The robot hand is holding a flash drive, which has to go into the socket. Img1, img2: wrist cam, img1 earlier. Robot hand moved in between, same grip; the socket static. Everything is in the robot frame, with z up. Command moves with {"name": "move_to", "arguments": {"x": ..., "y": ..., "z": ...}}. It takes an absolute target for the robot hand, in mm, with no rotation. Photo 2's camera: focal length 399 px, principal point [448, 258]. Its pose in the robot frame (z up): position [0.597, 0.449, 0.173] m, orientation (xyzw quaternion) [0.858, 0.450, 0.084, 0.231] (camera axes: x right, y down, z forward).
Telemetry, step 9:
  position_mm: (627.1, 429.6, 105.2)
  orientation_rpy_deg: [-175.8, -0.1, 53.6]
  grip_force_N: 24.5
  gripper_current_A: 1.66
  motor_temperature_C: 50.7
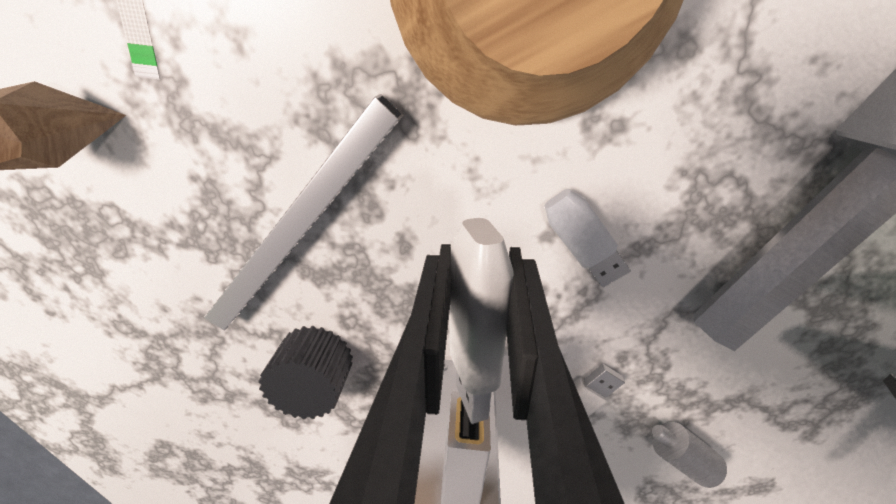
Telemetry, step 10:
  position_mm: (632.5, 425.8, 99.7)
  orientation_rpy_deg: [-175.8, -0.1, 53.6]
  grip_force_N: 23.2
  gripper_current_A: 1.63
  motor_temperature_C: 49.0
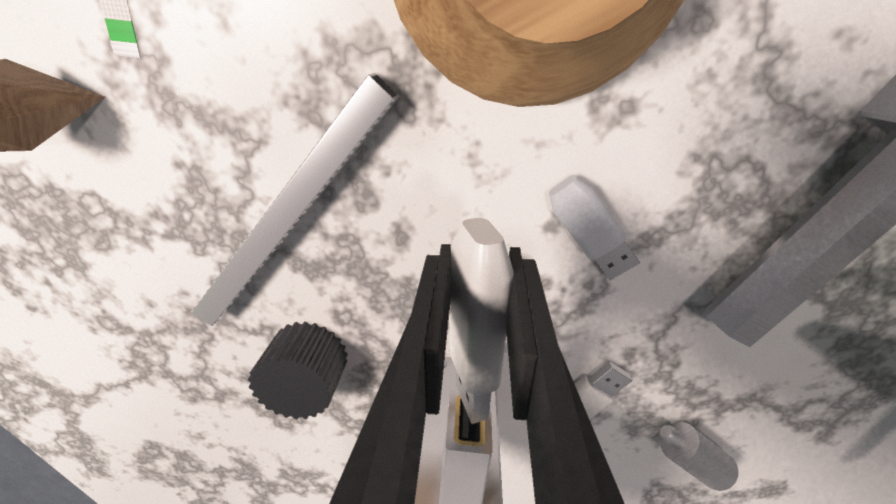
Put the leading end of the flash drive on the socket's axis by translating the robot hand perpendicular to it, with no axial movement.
{"name": "move_to", "arguments": {"x": 632.5, "y": 425.8, "z": 101.5}}
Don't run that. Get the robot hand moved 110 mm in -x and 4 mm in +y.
{"name": "move_to", "arguments": {"x": 522.5, "y": 429.8, "z": 99.7}}
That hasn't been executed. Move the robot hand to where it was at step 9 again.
{"name": "move_to", "arguments": {"x": 627.1, "y": 429.6, "z": 105.2}}
